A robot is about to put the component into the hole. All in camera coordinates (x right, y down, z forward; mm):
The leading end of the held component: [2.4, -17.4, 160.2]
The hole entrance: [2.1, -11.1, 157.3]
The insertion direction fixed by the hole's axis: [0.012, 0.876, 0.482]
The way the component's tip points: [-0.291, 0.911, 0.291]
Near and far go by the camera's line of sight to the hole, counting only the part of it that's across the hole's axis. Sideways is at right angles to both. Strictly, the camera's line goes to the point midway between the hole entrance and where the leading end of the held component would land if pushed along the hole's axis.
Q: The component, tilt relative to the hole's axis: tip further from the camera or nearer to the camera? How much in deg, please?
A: Nearer, 11 degrees

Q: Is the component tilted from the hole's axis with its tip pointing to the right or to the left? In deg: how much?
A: Left, 18 degrees

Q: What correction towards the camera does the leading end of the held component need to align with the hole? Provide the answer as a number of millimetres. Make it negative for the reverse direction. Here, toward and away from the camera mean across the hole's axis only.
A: 6
